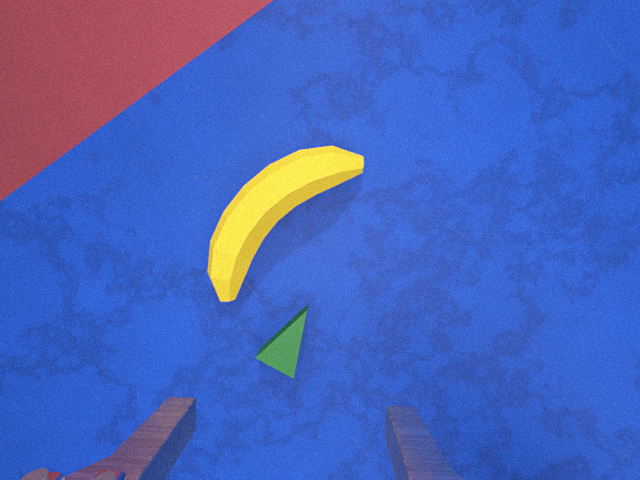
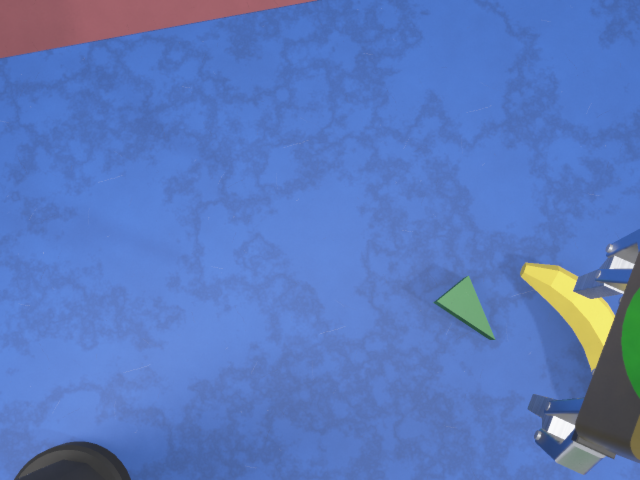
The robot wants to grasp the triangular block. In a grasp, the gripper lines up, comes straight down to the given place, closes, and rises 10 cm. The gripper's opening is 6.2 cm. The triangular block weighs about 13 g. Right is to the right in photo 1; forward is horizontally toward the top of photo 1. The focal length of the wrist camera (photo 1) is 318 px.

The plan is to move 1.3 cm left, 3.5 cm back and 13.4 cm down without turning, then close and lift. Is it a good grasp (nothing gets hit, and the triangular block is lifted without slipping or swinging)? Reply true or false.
true

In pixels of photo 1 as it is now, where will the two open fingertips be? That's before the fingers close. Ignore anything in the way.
(252, 345) and (334, 348)

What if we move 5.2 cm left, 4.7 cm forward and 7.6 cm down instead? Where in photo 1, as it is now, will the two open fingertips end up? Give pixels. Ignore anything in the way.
(156, 245) and (267, 249)
